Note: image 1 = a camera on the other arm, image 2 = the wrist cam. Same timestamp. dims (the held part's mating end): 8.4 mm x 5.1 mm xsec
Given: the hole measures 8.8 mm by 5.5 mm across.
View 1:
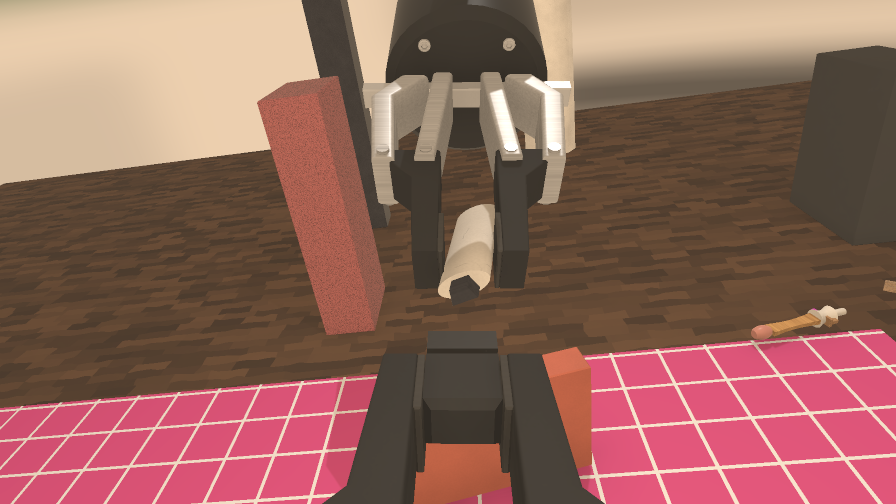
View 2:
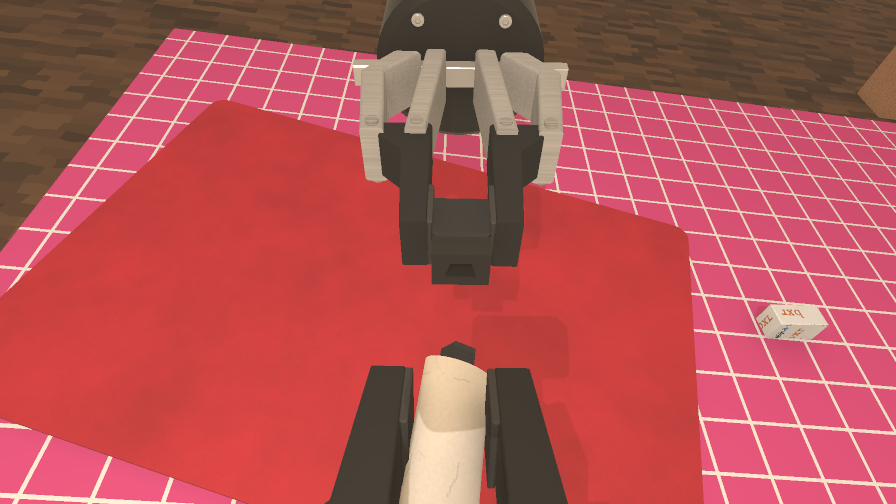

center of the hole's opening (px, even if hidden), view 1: (462, 352)
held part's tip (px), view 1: (461, 295)
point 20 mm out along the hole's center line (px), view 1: (461, 305)
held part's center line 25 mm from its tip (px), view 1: (470, 253)
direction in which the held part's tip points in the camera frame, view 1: [-0.13, 0.48, -0.86]
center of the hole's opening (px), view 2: (460, 270)
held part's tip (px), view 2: (461, 349)
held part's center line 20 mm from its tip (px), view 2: (450, 426)
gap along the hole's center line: 25 mm
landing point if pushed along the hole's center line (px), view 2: (460, 270)
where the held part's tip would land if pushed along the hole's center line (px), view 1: (462, 351)
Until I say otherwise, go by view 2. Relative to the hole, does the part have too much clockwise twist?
Yes.
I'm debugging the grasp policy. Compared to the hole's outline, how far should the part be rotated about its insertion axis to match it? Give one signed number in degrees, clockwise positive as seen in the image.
-26°
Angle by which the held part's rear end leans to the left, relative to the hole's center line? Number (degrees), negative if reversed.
7
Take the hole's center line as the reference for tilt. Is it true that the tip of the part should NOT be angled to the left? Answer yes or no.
no
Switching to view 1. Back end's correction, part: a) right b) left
b
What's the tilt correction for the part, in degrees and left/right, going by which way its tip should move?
7° right
